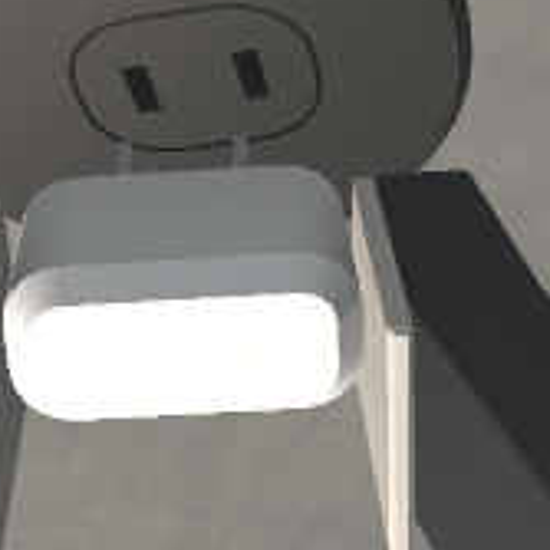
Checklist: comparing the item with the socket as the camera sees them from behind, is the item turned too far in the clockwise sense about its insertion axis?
Yes
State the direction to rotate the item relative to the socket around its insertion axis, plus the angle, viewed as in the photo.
counterclockwise, 10.3°
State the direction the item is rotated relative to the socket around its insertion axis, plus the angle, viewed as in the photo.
clockwise, 10.3°
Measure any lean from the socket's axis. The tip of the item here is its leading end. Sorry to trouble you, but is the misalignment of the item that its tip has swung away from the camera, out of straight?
Yes
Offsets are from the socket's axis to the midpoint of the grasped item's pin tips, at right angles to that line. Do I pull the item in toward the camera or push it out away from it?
Pull it in toward the camera, 6 mm.
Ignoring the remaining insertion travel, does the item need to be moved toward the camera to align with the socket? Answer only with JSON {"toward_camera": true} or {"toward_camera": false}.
{"toward_camera": true}
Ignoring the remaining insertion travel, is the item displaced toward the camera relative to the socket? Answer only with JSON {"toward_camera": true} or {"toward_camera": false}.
{"toward_camera": false}
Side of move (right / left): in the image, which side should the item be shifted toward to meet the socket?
Right
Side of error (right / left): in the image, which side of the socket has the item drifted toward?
Left
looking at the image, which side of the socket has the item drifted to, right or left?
left
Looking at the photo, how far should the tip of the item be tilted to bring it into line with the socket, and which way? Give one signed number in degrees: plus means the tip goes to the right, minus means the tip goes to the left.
1.9°
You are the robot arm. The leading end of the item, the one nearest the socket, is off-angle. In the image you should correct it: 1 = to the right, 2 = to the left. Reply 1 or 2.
1
